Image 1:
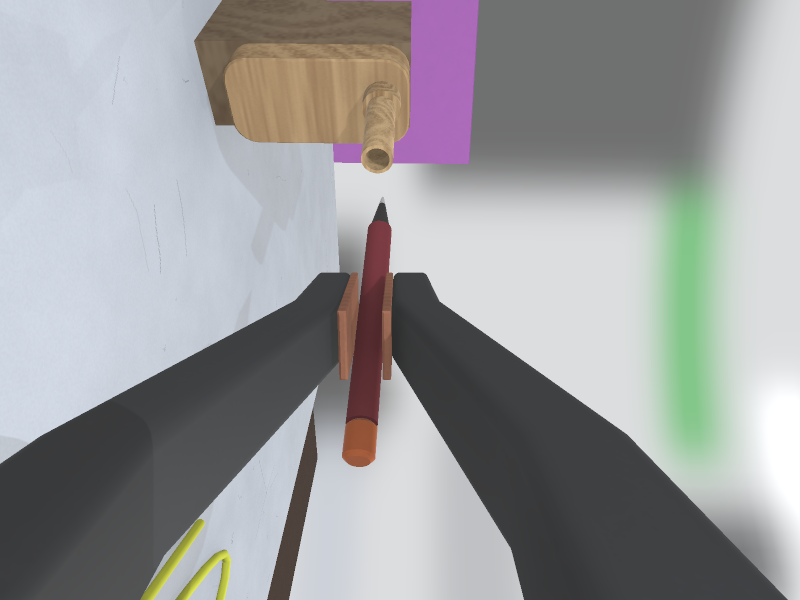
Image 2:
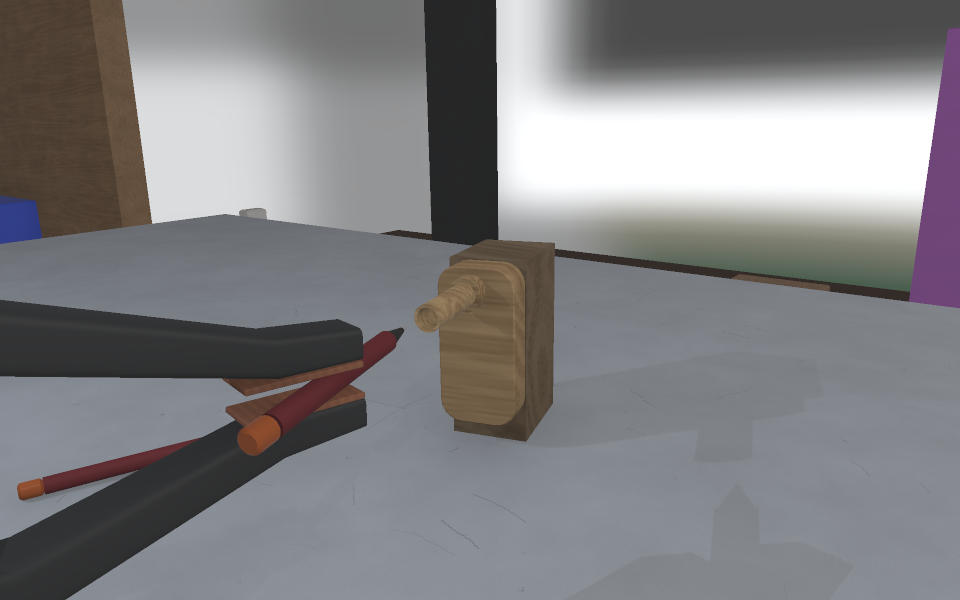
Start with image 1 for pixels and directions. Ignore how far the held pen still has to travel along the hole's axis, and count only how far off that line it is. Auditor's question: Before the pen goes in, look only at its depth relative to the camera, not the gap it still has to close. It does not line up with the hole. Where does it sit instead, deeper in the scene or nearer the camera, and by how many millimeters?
Deeper in the scene, 1.0 mm
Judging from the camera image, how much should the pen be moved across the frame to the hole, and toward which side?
2.8 mm toward the left
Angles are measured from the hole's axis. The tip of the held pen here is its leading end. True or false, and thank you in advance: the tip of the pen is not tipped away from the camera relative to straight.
True
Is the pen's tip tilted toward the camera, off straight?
Yes.
